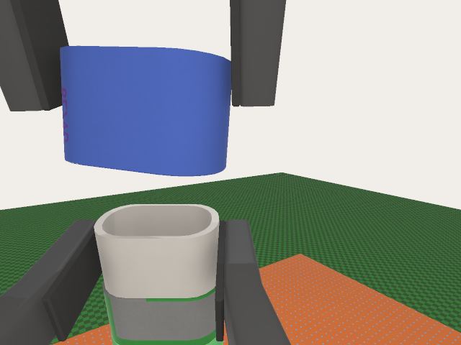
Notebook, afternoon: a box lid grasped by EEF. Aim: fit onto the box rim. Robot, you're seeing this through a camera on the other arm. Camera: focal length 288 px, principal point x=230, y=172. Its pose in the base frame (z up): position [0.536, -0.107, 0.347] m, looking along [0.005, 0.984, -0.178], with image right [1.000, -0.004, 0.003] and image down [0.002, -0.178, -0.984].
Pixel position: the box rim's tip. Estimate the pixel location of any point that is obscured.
x=158, y=219
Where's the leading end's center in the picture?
x=147, y=162
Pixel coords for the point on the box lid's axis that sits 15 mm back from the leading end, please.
x=148, y=107
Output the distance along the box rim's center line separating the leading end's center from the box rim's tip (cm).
2.34
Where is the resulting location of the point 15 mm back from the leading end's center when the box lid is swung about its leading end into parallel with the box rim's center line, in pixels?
x=141, y=107
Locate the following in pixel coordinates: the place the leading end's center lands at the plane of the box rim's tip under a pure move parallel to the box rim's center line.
x=155, y=234
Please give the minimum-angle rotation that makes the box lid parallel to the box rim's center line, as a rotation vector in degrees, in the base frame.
[9, -4, -1]
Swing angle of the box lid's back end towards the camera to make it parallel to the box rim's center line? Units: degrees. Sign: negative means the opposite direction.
8
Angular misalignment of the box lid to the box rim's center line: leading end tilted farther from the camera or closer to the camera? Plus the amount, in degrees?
8° closer
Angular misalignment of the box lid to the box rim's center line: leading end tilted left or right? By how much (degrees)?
6° left
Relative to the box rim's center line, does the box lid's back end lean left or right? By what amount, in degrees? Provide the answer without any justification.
6° right
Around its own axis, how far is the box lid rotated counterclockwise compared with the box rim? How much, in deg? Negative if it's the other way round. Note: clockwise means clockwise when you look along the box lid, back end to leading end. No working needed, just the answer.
-14
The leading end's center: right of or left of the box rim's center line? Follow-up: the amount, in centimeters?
0.16 cm left
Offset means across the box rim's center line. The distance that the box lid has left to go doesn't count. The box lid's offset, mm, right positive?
-1.6 mm
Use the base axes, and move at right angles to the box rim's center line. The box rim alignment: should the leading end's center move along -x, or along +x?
-x
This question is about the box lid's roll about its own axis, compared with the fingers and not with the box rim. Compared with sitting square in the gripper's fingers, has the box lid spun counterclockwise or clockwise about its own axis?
Clockwise
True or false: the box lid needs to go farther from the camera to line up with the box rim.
True
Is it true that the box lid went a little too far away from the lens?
No
